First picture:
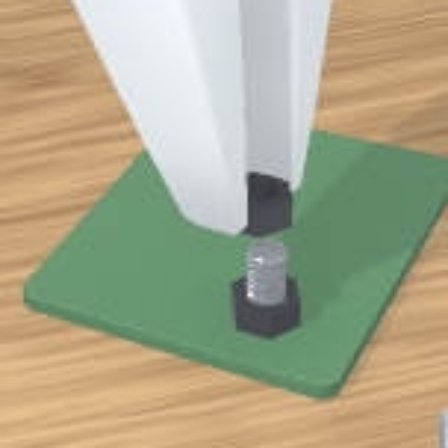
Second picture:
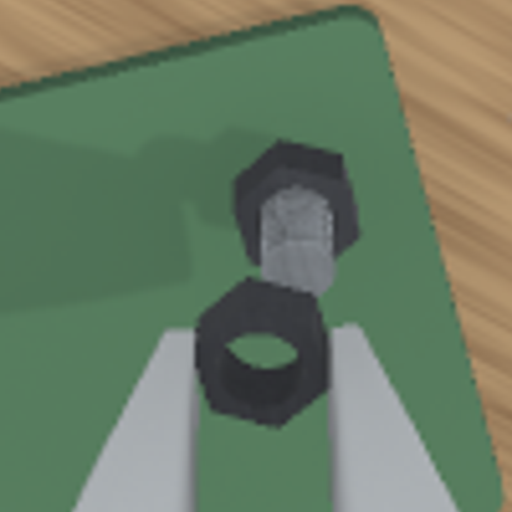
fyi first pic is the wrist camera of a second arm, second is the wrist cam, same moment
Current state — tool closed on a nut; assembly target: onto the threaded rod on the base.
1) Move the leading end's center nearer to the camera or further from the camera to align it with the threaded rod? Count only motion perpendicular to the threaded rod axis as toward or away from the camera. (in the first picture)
Nearer
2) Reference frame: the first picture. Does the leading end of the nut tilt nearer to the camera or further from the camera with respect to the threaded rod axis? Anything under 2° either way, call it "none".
Nearer
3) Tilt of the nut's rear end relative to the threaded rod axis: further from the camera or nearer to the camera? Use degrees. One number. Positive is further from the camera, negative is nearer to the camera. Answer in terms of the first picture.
4.4
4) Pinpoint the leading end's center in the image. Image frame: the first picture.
(255, 219)
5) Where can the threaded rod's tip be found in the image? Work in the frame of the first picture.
(267, 249)
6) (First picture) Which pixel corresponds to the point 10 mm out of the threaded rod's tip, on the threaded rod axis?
(269, 193)
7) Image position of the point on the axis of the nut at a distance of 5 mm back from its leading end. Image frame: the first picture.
(257, 190)
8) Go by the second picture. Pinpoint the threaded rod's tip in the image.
(297, 272)
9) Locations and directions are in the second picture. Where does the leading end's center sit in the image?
(265, 332)
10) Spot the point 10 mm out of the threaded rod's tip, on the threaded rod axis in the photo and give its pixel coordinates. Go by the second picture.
(299, 343)
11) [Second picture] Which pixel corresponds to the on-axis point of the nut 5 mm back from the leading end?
(260, 370)
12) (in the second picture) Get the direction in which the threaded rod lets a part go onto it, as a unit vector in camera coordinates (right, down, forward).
[-0.04, -0.35, 0.94]
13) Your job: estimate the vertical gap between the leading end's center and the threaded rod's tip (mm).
2
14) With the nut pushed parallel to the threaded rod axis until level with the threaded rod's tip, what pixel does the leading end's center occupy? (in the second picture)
(265, 317)
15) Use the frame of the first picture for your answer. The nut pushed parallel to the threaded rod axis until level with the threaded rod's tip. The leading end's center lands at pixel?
(255, 231)
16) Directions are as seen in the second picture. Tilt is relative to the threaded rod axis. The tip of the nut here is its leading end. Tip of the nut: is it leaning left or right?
Right.
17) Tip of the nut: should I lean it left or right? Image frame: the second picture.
Left.
